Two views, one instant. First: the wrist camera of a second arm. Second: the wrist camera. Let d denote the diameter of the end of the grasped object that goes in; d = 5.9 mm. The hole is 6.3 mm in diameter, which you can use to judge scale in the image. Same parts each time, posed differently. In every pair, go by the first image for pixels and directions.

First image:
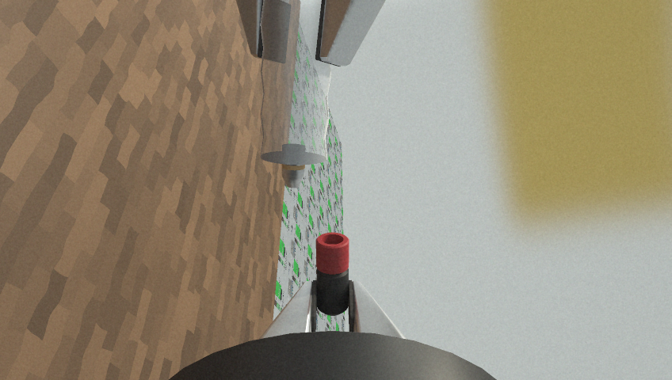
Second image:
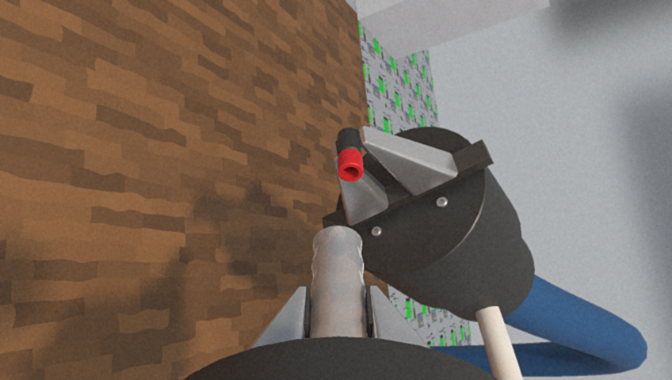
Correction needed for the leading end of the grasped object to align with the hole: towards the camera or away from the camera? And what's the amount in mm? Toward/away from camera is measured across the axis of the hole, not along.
5.3 mm away
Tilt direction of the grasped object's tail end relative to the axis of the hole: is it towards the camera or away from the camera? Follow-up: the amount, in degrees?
5° away
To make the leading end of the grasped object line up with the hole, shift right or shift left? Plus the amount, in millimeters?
10.6 mm right
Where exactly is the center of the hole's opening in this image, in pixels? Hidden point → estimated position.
(332, 239)

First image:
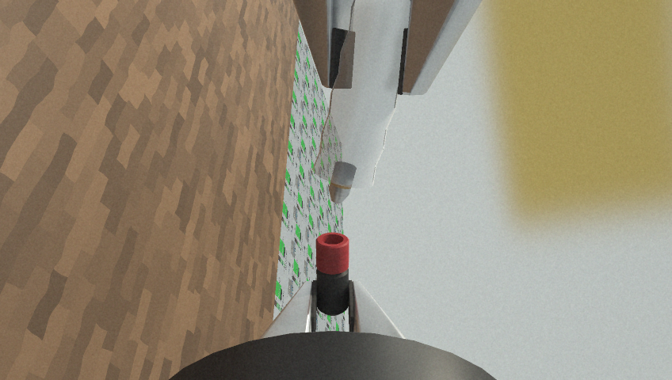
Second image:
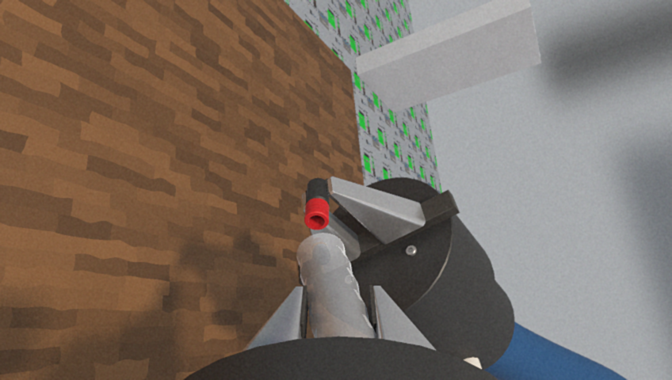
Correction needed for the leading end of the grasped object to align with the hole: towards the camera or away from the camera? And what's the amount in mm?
0.4 mm towards
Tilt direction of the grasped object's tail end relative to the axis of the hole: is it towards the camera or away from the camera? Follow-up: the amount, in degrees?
0°
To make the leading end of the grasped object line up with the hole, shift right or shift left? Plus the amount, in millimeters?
1.1 mm left
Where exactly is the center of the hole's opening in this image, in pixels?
(332, 239)
